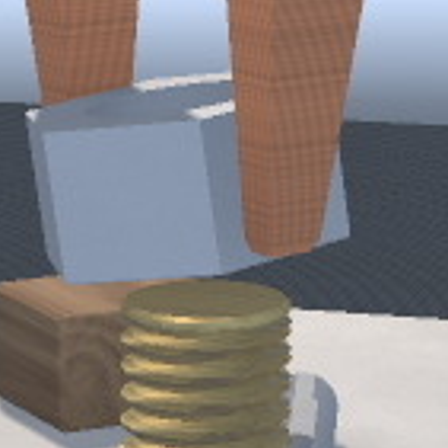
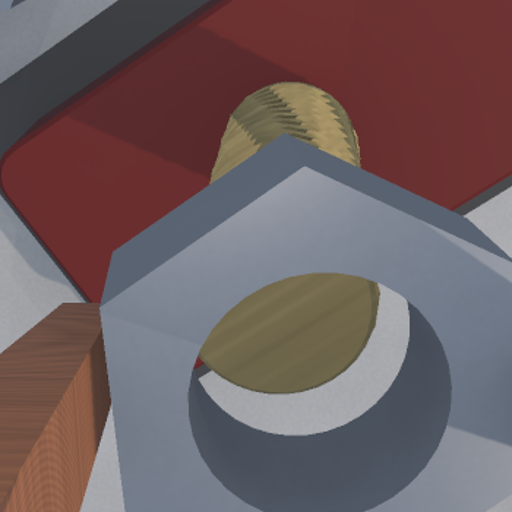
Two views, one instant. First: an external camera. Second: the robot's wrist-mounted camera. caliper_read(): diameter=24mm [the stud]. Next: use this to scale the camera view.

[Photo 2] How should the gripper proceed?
Tilt the grasped hex nut's tail end 6.2° left and 5.9° to the far side, pivoting on its leading end. Move the grasped hex nut 2.6 mm left. Then slide it straight on.
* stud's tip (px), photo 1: (206, 298)
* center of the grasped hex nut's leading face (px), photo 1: (196, 248)
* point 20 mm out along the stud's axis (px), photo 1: (206, 152)
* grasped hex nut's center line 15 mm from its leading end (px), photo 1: (180, 138)
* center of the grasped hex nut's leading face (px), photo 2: (299, 331)
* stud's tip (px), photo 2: (277, 307)
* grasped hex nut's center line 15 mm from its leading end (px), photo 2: (314, 379)
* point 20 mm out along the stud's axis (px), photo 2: (271, 385)
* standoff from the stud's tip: 6.5 mm
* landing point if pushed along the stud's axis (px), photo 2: (300, 308)
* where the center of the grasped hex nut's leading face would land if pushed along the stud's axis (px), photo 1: (195, 294)
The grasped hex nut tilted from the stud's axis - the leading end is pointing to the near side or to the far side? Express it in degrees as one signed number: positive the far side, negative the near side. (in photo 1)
-2.2
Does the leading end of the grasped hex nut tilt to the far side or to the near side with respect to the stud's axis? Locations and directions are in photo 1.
near side
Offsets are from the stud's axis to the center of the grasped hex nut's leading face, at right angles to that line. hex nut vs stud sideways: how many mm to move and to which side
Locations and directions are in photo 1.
1.4 mm, right
